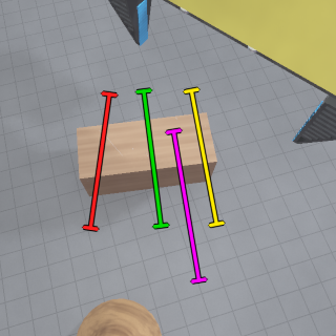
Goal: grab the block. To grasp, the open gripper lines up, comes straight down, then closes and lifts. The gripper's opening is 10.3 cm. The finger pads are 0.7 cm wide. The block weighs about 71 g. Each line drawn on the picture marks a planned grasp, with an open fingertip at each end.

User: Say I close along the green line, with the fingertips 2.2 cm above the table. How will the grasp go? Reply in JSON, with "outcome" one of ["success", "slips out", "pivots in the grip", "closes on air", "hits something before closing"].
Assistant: {"outcome": "success"}
